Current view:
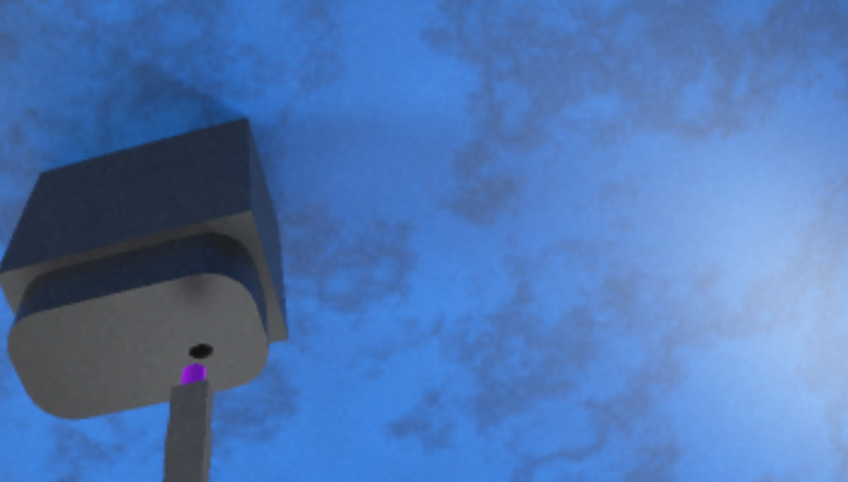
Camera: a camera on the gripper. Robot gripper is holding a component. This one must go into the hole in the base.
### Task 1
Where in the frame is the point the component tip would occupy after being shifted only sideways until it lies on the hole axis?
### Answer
[199, 388]
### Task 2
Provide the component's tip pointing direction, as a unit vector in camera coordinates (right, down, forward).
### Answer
[0.03, -0.58, 0.82]
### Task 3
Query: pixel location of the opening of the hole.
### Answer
[201, 351]
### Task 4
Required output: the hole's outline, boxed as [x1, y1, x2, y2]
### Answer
[188, 344, 213, 359]
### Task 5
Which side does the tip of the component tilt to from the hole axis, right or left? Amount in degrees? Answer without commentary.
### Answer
0°
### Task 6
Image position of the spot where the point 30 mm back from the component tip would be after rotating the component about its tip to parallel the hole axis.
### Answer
[187, 474]
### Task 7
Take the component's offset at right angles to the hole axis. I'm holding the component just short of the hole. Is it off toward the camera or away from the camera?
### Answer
It's off toward the camera.
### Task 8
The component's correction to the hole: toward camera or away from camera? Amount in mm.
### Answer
Away from camera, 5 mm.
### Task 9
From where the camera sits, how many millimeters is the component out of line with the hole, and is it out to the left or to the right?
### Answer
1 mm, to the left
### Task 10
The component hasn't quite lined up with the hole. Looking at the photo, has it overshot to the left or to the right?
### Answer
It has overshot to the left.
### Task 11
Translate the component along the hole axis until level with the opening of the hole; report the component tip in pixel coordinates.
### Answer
[196, 333]
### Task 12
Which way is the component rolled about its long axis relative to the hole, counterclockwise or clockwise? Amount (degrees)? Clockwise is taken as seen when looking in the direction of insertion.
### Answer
Hard to tell from this view: probably between 6° clockwise and 26° counterclockwise. A closer look or another angle would help.
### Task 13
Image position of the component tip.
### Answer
[194, 369]
